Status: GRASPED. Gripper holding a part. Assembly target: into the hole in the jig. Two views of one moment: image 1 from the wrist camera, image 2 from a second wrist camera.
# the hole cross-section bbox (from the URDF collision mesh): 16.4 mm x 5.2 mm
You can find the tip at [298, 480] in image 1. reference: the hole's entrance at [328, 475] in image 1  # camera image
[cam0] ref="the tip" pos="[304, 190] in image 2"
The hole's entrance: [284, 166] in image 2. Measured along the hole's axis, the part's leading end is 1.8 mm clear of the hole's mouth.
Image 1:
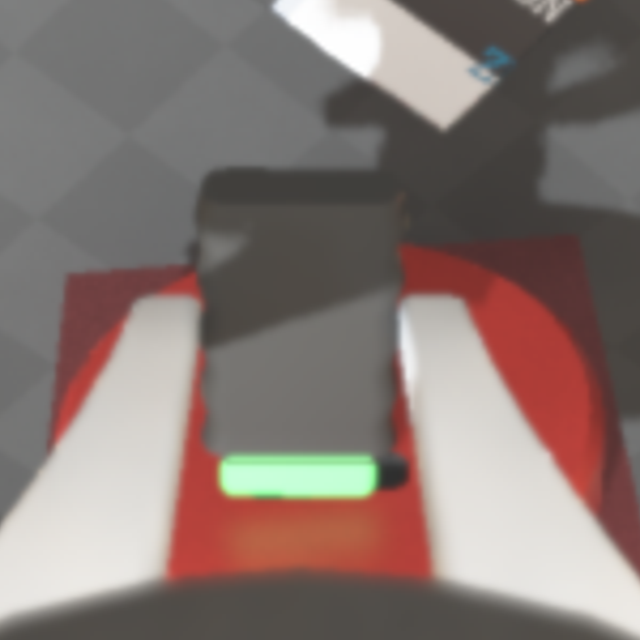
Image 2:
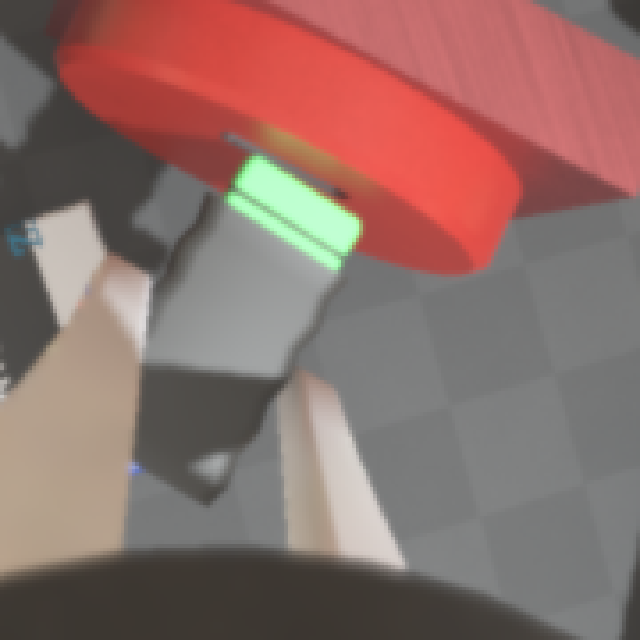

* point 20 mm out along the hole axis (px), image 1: [313, 326]
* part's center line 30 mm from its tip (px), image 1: [300, 240]
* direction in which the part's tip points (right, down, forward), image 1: [-0.01, 0.80, 0.61]
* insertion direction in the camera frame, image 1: [0.08, 0.78, 0.62]
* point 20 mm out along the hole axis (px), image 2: [208, 323]
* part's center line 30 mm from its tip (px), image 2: [168, 419]
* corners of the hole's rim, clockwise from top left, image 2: [217, 135], [225, 130], [353, 196], [341, 200]
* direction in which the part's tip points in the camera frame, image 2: [0.51, -0.85, 0.11]
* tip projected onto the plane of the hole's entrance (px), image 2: [311, 176]
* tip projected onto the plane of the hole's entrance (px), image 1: [300, 493]

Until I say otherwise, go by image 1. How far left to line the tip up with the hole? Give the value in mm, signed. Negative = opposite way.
-3.0

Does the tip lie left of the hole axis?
yes

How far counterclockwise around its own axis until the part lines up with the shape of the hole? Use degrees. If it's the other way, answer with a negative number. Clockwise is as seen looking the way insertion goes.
1

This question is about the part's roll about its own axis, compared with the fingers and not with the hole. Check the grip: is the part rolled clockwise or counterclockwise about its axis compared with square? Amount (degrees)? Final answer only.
0°

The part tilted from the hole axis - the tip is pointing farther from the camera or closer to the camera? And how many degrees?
closer, 1°

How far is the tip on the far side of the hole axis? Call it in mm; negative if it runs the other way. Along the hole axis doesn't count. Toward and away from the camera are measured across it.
-2.0

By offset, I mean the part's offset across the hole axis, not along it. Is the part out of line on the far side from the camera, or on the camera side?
On the camera side, 2.0 mm.
